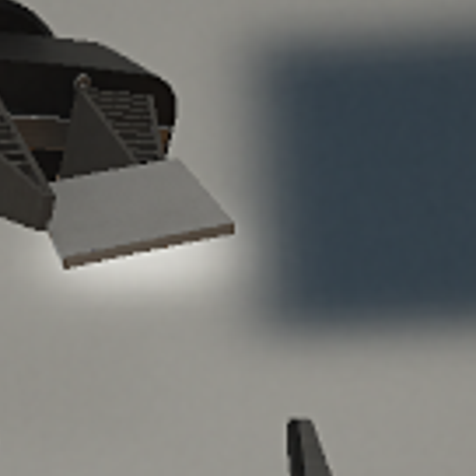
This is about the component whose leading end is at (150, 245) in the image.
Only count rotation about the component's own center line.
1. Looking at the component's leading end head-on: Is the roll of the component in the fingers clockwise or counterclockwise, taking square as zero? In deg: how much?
counterclockwise, 18°

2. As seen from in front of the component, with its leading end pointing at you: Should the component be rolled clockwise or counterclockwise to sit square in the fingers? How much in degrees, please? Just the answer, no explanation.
clockwise, 18°

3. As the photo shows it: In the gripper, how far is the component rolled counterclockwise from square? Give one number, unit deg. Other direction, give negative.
18

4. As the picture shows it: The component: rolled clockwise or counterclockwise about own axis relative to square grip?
counterclockwise
